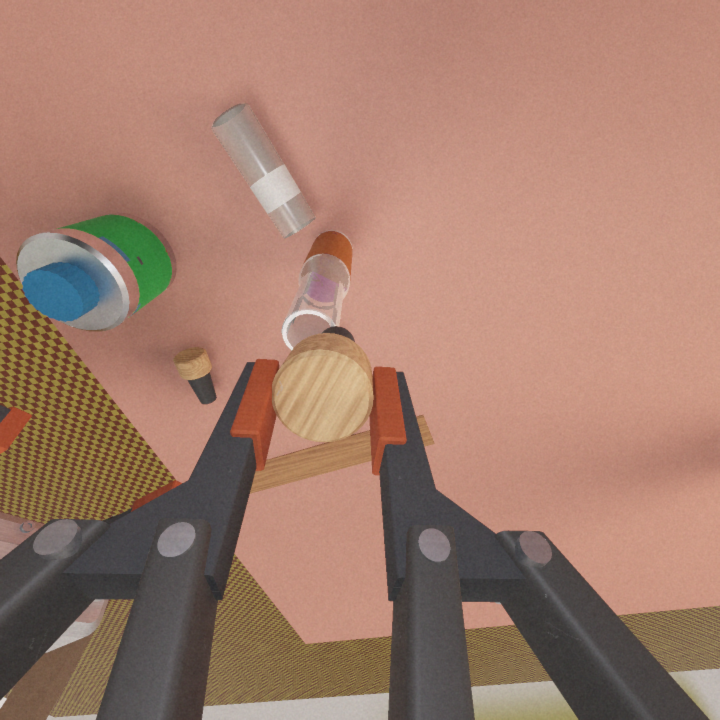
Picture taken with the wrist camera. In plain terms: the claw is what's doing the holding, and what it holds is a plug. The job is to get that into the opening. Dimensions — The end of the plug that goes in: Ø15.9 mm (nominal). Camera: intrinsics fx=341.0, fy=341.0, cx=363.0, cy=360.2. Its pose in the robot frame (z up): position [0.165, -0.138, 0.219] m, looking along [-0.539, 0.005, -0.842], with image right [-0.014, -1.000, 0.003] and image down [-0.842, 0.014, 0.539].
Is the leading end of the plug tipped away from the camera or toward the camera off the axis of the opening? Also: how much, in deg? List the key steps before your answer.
If it were straight, the plug would be seen about 30° from end-on
It's seen about 17° from end-on
Its rear end leans 30 - 17 = 13° toward the camera, so its leading end points away from the camera
Answer: Away, 13°

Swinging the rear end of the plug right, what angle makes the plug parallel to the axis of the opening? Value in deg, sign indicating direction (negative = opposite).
3

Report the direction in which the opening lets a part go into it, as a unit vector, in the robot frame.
[0.00, 0.00, -1.00]

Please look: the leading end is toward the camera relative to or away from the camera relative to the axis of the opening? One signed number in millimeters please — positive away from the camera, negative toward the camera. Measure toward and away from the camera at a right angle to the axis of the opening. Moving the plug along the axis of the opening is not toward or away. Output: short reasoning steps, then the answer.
Leading end at (336, 344), opening at (309, 335)
Gap along the axis ≈ 9.2 mm
Pushed straight in, it lands at (338, 331)
Its miss has a component of 9.6 px toward the camera
Scale that way ≈ 2.49 px/mm
Offset = 9.6 / 2.49 = 3.9 mm
Answer: -3.9

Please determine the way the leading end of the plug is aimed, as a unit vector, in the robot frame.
[-0.23, 0.00, -0.97]

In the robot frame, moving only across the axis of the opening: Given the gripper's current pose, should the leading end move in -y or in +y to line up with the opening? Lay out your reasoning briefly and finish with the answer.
Move right ≈ -9.5 mm, along [-0.25, -0.97, 0.00]
Move away from the camera ≈ 3.8 mm, along [-0.97, 0.25, 0.00]
y: -9.5 × -0.97 + 3.8 × 0.25 = 10.2 mm
Answer: +y

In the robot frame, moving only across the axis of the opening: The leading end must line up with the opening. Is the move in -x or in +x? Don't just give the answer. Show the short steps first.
Move right ≈ -9.5 mm, along [-0.25, -0.97, 0.00]
Move away from the camera ≈ 3.8 mm, along [-0.97, 0.25, 0.00]
x: -9.5 × -0.25 + 3.8 × -0.97 = -1.3 mm
Answer: -x
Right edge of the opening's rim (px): (332, 339)
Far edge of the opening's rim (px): (306, 354)
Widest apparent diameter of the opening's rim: 47 px
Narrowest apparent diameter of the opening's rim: 40 px
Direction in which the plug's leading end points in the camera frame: [0.00, -0.34, 0.94]
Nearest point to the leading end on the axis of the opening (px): (306, 348)
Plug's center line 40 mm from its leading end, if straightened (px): (325, 430)
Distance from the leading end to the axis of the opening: 10.3 mm
